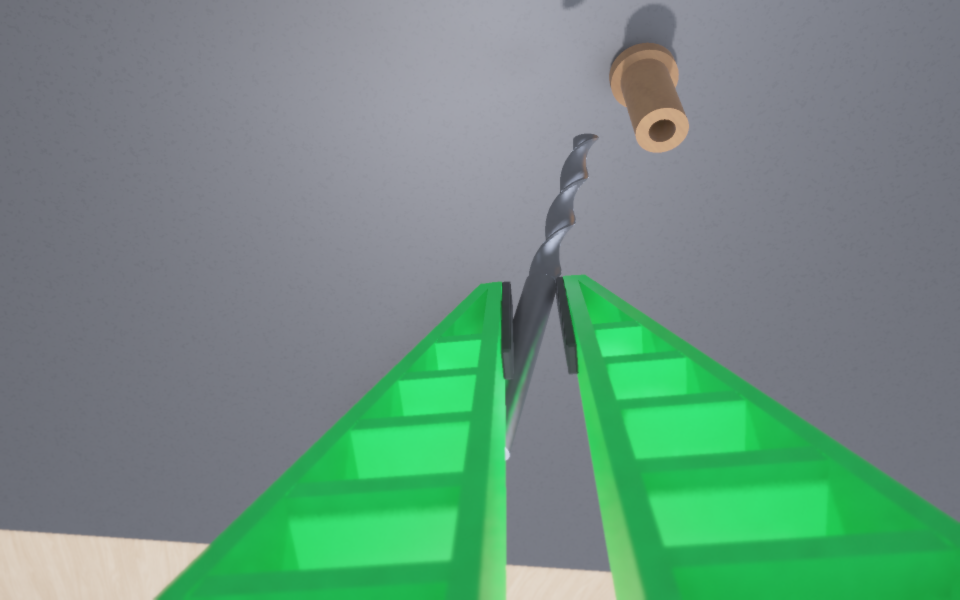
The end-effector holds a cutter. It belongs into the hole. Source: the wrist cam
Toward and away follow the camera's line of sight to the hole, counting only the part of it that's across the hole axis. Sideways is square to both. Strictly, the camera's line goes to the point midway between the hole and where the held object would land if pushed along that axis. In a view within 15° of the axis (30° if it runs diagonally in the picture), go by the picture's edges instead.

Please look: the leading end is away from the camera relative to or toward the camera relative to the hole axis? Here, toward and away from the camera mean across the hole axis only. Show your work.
Leading end at [585, 138], hole at [662, 130]
Gap along the axis ≈ 6.2 mm
Pushed straight in, it lands at [581, 120]
Its miss has a component of 35.0 px toward the camera
Scale that way ≈ 4.14 px/mm
Offset = 35.0 / 4.14 = 8.5 mm
Answer: Toward
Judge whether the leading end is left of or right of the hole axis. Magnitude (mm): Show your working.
Leading end at [585, 138], hole at [662, 130]
Gap along the axis ≈ 6.2 mm
Pushed straight in, it lands at [581, 120]
Its miss has a component of 74.5 px left
Scale that way ≈ 5.19 px/mm
Offset = 74.5 / 5.19 = 14.4 mm
Answer: Left, 14.4 mm
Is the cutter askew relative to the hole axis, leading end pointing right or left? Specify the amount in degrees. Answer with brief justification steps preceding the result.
Leading end at [585, 138]
50 mm back along its center line: [527, 331]
If it were straight, that would be at [630, 336]
The difference has a component of 96.9 px left
At about 6.76 px/mm, that's 96.9 / 6.76 = 14.3 mm
Its back end leans asin(14.3 / 50) = 17° that way, so its leading end points right
Answer: Right, 17°
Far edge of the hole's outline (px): [664, 141]
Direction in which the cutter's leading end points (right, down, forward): [0.26, -0.70, 0.66]
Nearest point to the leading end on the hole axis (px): [668, 149]
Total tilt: 17°
